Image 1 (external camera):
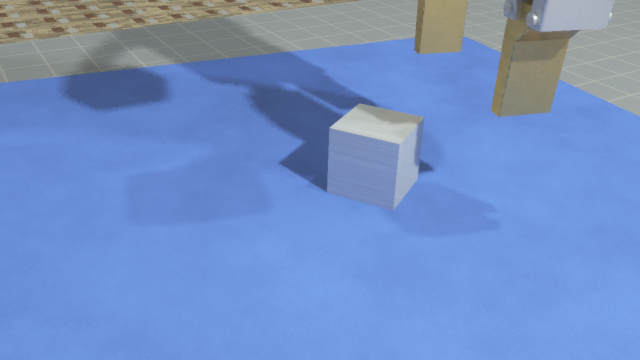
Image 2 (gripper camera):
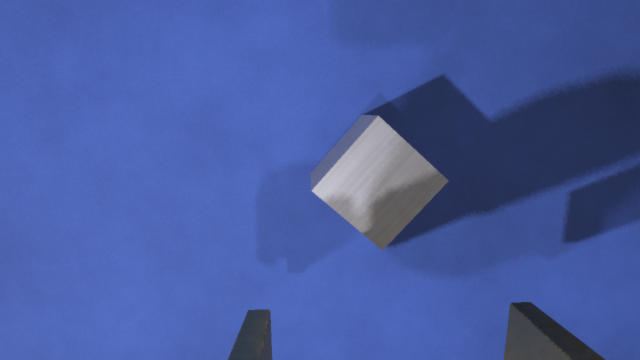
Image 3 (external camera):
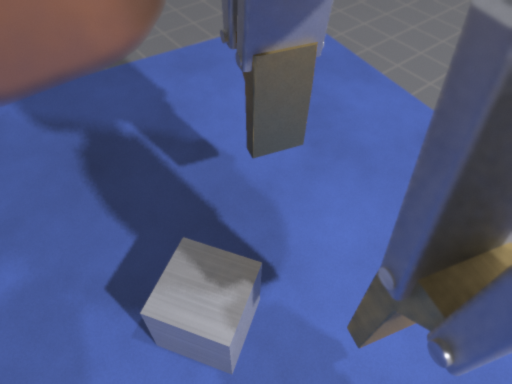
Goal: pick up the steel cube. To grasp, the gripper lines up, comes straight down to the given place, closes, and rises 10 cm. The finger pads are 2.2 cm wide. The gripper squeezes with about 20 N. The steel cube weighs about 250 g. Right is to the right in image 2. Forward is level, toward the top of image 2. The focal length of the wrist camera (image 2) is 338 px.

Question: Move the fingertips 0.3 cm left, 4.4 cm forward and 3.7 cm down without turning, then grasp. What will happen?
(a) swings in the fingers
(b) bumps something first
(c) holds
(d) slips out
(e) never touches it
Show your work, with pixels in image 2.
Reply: Open fingertips: (270, 176) and (455, 173)
Their height above the table: 1.3 cm
Way in: clear.
The fingers overlap it by 1.9 cm from their tips.
Width at the pads: 4.4 cm
Once gripped, the pads press on it head-on.
Weight: about 250 g
Center of mass: (371, 176), 0.0 cm horizontally from the middle of where it's gripped
The pads can hold that.
Answer: c
